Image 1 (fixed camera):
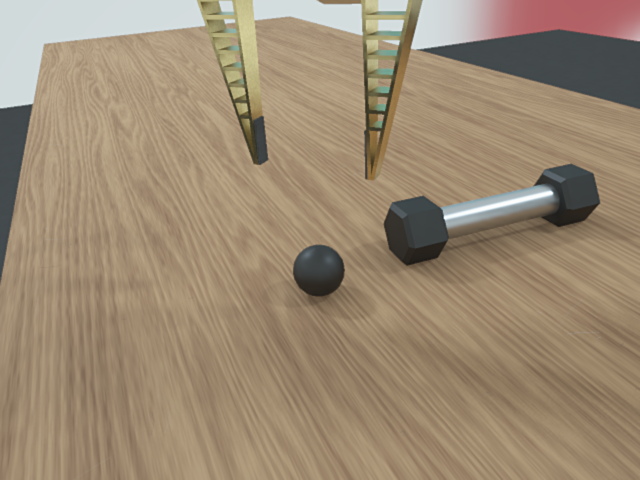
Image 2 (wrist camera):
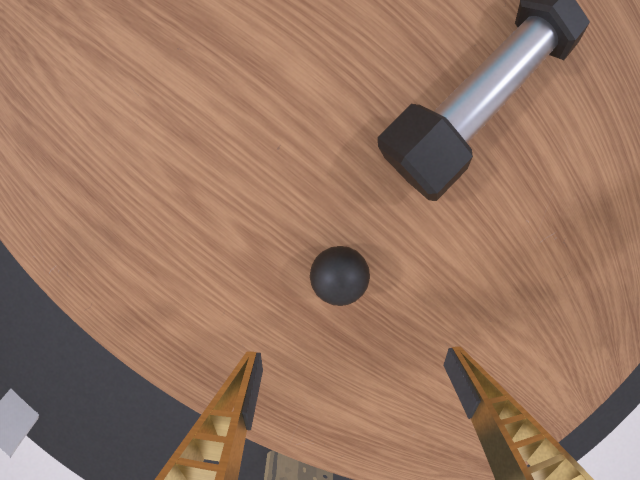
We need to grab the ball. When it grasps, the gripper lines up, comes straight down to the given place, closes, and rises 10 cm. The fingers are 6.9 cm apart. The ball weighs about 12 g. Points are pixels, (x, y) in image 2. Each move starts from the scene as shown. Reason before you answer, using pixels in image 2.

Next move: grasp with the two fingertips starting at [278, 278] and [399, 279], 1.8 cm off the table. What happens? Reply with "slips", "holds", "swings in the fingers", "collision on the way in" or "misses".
Way in: clear.
The fingers overlap it by 1.5 cm from their tips.
Width at the pads: 3.3 cm
Once gripped, the pads press on it about 10° from head-on.
Weight: about 12 g
Center of mass: [339, 275], 0.1 cm horizontally from the middle of where it's gripped
The pads can hold that.
Answer: holds

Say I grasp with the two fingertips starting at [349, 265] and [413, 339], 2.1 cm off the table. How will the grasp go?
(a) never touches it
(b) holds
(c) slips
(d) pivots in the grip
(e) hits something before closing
Way in: a finger hits the ball at [344, 278].
Answer: e
